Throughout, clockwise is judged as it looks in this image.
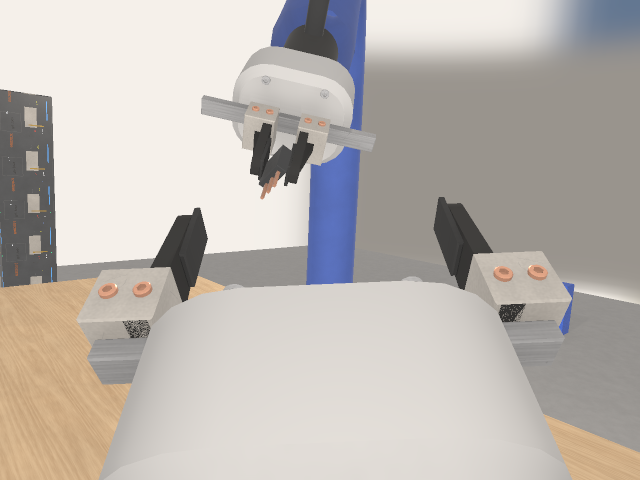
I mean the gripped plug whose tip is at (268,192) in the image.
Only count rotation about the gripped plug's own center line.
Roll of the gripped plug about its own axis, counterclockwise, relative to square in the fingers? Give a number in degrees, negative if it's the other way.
-28
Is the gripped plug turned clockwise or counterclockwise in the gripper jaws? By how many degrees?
Clockwise, 28°
